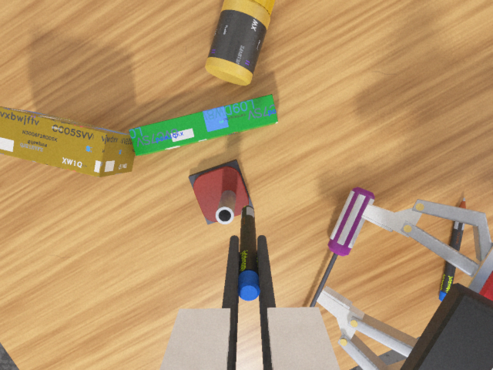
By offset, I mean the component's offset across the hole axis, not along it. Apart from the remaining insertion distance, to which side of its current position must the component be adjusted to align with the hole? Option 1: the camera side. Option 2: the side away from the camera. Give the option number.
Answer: 2
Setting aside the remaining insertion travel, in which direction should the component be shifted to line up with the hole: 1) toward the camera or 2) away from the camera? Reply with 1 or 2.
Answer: 2
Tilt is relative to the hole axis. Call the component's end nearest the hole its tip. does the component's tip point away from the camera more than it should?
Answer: no
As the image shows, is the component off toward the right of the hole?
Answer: Yes
